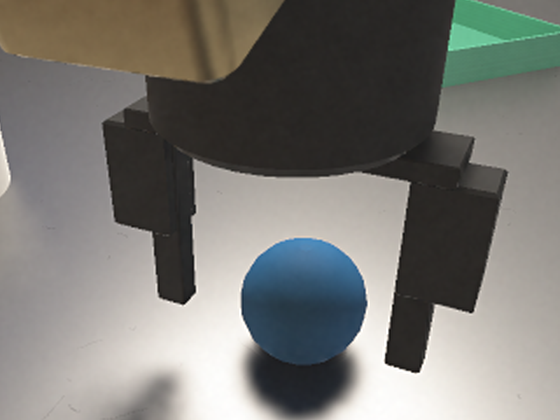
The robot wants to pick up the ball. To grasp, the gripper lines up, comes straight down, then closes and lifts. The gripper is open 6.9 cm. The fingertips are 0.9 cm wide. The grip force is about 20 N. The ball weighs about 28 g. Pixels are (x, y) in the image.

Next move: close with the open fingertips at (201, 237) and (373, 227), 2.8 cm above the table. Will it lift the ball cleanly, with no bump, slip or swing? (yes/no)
no
